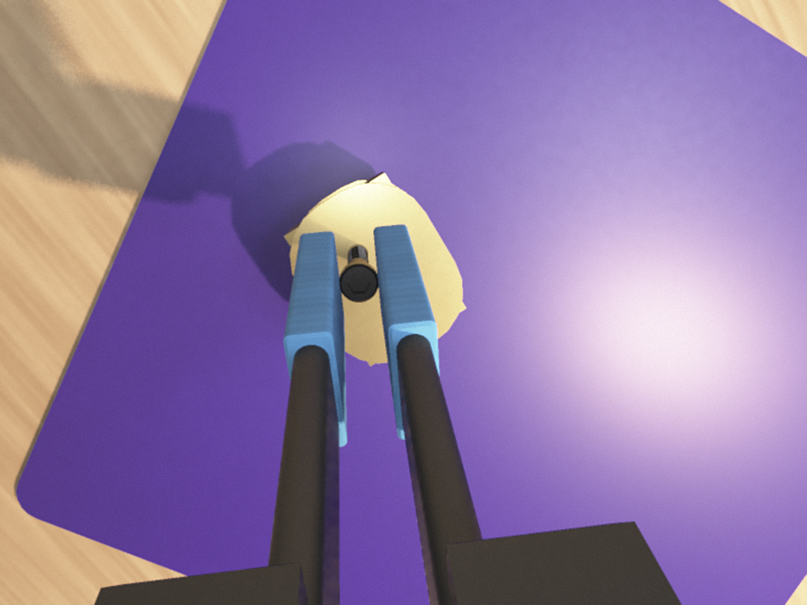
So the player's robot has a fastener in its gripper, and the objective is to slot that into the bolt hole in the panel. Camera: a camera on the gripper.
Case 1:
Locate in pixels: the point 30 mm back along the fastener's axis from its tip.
(358, 278)
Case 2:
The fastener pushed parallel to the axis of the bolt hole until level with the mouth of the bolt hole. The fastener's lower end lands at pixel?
(357, 254)
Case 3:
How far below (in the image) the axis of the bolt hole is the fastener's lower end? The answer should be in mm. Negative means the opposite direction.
0
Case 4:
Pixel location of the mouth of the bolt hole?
(357, 254)
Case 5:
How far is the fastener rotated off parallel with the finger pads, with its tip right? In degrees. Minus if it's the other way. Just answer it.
0
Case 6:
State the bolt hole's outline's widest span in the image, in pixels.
21 px
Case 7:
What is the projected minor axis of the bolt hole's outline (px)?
21 px
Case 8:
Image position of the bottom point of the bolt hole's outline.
(358, 264)
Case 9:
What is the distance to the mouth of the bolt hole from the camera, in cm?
15.9 cm
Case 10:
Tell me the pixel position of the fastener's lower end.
(357, 255)
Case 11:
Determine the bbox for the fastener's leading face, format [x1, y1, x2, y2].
[348, 245, 367, 264]
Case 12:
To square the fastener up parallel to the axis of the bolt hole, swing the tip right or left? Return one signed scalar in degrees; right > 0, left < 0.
0
